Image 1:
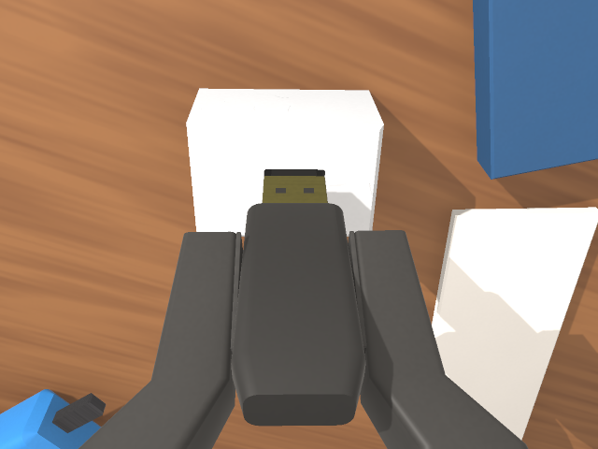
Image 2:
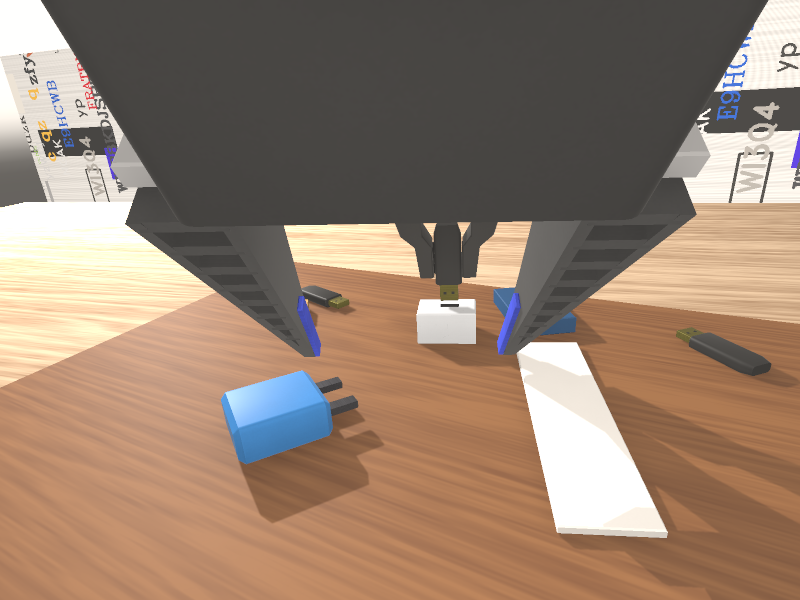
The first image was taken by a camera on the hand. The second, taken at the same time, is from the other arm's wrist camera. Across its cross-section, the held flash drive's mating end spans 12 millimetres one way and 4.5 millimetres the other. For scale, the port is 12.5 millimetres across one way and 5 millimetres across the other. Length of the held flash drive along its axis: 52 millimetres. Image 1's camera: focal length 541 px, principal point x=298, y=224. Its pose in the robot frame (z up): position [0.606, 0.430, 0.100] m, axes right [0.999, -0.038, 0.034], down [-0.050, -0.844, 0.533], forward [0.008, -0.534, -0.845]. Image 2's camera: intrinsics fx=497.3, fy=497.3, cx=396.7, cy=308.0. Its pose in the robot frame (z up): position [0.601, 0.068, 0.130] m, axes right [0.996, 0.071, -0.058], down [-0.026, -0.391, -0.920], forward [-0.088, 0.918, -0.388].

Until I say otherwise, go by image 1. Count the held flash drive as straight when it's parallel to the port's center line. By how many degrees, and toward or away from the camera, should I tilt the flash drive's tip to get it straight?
3 degrees, away from the camera.
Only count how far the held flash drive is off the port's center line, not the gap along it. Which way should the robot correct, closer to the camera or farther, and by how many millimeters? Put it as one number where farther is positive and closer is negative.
+1.0 mm
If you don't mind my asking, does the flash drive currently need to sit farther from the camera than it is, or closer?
farther
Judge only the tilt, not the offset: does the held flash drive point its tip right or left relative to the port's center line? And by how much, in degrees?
Right, 1°
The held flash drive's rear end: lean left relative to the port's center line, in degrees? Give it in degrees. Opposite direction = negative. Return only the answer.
+1
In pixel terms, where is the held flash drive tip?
x=294, y=185
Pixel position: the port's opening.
x=294, y=180
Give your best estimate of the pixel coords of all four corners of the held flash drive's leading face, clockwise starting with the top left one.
x=263, y=175, x=325, y=175, x=324, y=194, x=264, y=194
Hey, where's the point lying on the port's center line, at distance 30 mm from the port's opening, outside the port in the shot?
x=299, y=268
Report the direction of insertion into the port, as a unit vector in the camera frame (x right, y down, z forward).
[-0.03, -0.53, 0.85]
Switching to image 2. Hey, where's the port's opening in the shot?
x=449, y=305
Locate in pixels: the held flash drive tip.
x=449, y=299
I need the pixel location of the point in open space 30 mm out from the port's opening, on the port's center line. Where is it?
x=448, y=262
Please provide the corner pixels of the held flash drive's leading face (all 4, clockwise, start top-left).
x=440, y=298, x=458, y=297, x=458, y=300, x=440, y=300
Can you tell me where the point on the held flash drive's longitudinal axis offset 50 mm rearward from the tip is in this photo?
x=446, y=227
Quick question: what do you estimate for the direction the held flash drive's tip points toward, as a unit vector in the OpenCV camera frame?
[0.08, 0.90, 0.43]
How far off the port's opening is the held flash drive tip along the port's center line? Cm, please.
0.40 cm
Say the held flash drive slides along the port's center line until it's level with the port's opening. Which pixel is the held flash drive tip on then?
x=449, y=304
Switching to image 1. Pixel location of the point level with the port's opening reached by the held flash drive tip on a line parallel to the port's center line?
x=293, y=176
